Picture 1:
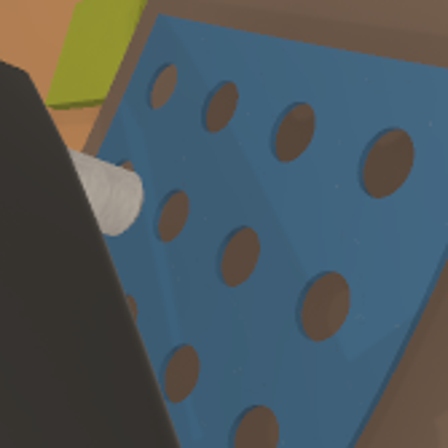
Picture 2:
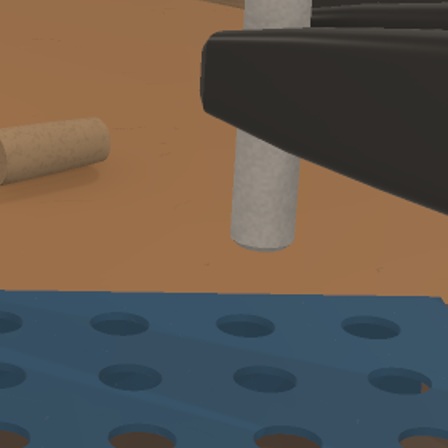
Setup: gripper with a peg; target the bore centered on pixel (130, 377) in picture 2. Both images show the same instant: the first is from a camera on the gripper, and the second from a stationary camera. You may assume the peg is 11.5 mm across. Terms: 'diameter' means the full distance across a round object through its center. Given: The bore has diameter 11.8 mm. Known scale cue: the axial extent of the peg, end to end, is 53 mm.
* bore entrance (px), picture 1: (170, 215)
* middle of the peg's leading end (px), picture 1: (126, 205)
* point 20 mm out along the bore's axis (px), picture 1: (92, 189)
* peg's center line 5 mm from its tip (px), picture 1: (102, 197)
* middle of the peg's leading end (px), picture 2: (261, 243)
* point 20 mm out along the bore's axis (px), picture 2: (135, 275)
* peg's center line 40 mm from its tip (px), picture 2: (276, 28)
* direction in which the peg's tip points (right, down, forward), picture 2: [-0.02, 0.96, 0.29]
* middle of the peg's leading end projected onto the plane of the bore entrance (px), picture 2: (252, 373)
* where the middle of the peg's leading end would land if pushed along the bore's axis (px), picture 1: (237, 240)
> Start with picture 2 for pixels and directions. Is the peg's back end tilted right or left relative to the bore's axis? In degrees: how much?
0.0 degrees
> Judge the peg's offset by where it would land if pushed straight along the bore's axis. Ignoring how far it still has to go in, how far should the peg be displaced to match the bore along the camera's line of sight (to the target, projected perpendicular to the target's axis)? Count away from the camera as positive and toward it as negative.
-5.7 mm
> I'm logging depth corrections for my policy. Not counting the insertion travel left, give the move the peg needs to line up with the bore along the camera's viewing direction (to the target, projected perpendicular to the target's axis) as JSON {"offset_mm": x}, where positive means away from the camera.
{"offset_mm": -5.7}
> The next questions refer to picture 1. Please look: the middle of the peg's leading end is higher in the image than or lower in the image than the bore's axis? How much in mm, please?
lower, 0.8 mm
